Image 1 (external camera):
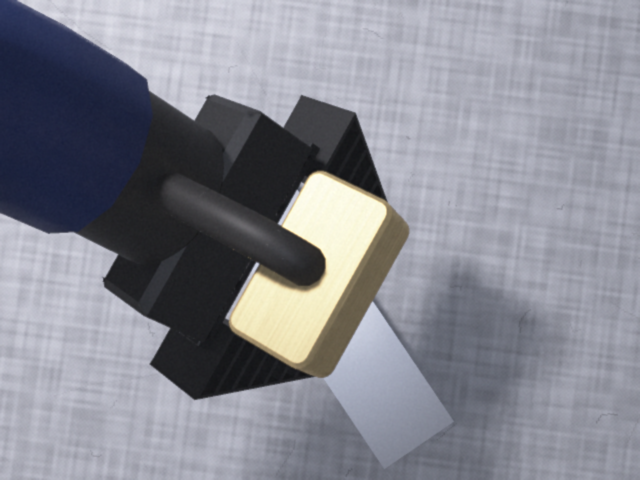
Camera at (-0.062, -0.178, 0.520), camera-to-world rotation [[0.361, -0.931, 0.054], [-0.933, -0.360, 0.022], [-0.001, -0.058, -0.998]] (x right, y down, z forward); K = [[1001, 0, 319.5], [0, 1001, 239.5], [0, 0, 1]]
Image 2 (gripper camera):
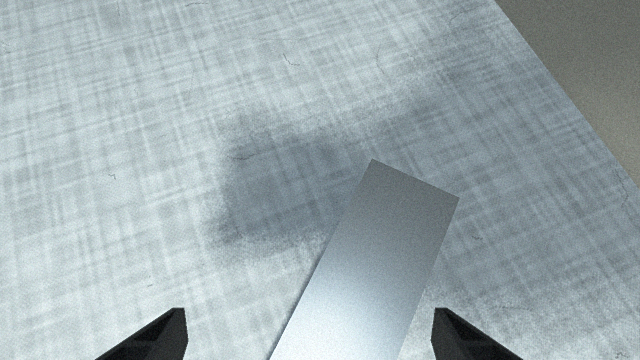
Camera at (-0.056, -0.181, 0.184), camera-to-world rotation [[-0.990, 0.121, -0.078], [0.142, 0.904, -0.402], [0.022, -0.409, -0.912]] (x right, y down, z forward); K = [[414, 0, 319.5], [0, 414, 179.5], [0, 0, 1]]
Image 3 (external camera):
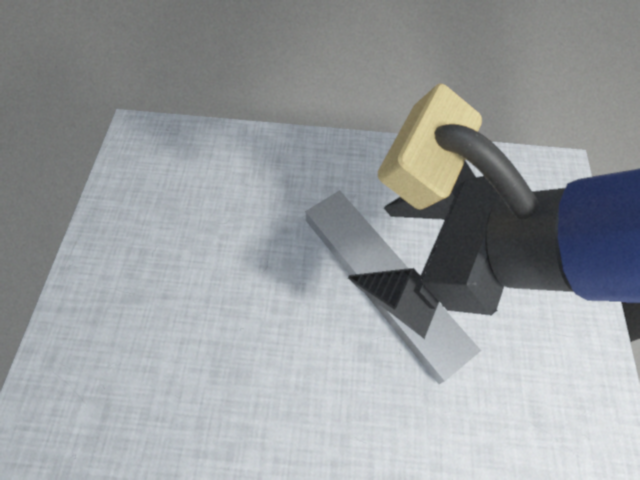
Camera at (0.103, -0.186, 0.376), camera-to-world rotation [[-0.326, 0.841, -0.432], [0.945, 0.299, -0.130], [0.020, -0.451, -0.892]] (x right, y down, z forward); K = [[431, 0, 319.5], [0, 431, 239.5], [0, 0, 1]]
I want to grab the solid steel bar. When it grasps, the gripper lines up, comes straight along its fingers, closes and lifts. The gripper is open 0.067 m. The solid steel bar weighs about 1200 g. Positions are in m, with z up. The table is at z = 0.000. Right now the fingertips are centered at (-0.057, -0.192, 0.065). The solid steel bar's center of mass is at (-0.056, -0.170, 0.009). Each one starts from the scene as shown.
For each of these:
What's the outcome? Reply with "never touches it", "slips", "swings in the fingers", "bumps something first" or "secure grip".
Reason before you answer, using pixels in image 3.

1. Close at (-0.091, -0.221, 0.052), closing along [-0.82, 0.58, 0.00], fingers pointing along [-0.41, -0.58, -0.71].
Open fingertips: (316, 228) and (376, 190)
Their height above the table: 0.052 m
Way in: clear.
Between the pads: nothing. They close 0.042 m short of it.
Answer: never touches it

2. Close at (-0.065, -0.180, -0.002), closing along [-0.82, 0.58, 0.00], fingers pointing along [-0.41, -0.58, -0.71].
Open fingertips: (348, 292) and (402, 254)
Their height above the table: -0.002 m
Way in: a finger hits the table at (355, 299).
Answer: bumps something first

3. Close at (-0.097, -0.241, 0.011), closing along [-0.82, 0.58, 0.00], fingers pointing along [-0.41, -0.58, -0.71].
Open fingertips: (297, 236) and (353, 202)
Their height above the table: 0.011 m
Way in: clear.
The fingers overlap it by 0.017 m from their tips.
Width at the pads: 0.042 m
Once gripped, the pads press on it head-on.
Weight: about 1200 g
Center of mass: (385, 279)
That's more twist than the pads can resist.
Answer: swings in the fingers
